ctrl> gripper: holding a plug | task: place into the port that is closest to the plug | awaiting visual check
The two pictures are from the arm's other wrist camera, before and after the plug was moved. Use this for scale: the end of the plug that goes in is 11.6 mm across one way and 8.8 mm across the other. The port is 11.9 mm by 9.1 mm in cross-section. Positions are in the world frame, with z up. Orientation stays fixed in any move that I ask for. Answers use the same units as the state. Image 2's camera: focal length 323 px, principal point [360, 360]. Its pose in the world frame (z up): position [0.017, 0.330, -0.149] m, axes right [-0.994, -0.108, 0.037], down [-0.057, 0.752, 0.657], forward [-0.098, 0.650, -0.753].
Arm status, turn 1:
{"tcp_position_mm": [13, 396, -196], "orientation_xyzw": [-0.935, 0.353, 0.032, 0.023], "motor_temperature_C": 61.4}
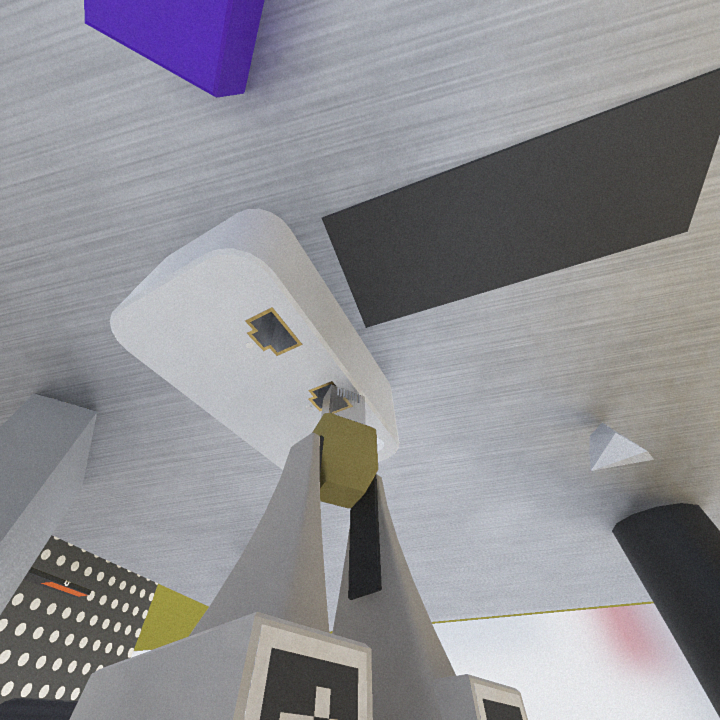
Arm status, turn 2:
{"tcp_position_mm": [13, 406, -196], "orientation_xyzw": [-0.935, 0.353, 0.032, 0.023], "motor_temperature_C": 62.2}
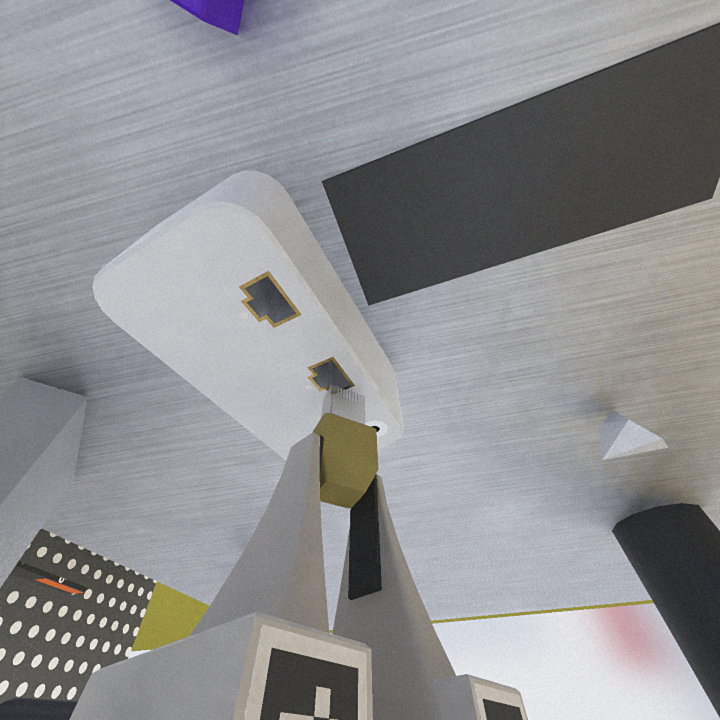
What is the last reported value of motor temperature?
62.2 C
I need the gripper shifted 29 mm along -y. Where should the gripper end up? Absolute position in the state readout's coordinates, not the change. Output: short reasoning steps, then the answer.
Now at [13, 406, -196]
Move by [0, -29, 0]
x: 13 + 0 = 13
y: 406 - 29 = 377
z: -196 + 0 = -196
So: [13, 377, -196]
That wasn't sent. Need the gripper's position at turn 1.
[13, 396, -196]
